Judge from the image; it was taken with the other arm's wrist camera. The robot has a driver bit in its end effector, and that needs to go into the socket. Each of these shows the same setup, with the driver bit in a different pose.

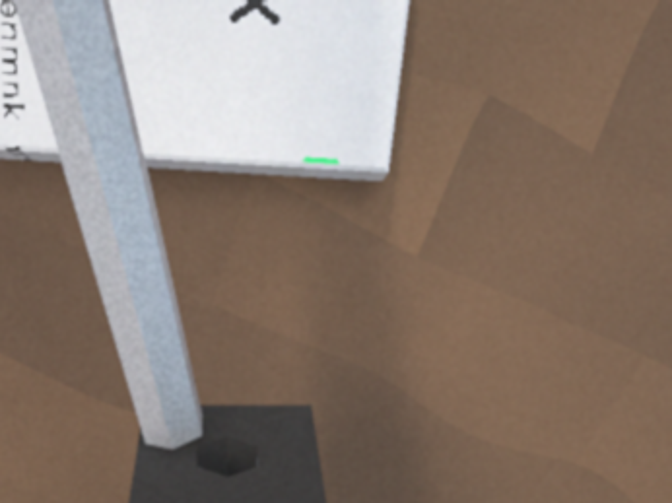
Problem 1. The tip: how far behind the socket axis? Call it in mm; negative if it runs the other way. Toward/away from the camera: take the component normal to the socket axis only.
4
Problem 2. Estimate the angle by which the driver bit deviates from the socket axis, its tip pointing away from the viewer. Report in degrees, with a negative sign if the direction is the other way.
0.1

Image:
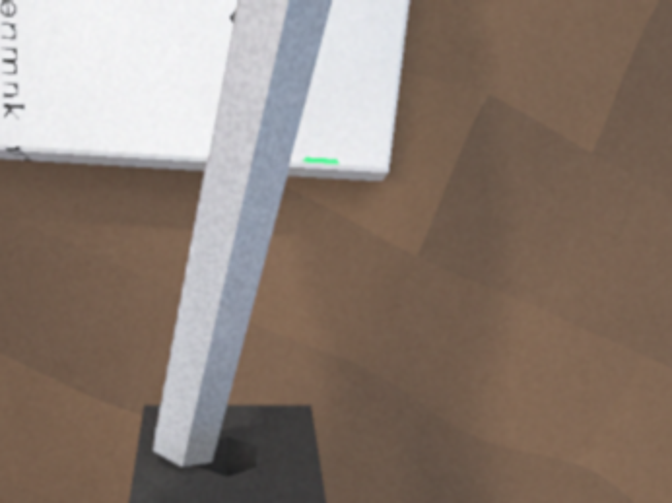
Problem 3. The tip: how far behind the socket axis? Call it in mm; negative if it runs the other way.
0
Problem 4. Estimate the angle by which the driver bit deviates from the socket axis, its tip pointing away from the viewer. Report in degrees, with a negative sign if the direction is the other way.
-0.1

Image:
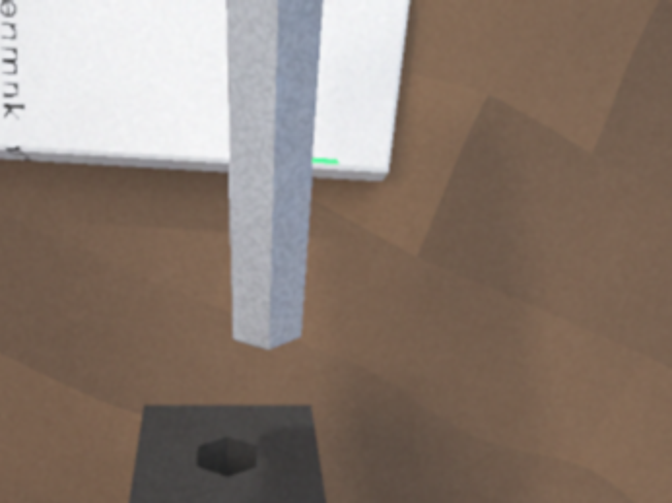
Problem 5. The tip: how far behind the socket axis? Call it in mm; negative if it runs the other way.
0
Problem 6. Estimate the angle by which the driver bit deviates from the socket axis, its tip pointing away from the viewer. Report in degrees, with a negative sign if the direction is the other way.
8.2

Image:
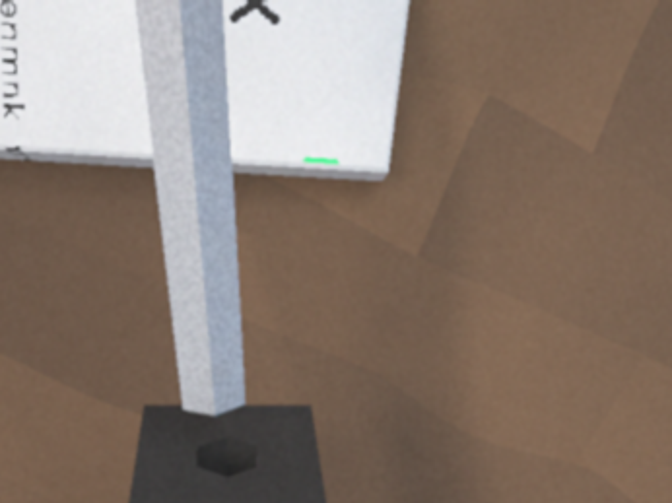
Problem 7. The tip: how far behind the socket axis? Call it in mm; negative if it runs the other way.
1
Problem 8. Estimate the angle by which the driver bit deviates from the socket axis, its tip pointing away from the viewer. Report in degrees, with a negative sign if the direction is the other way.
-3.9
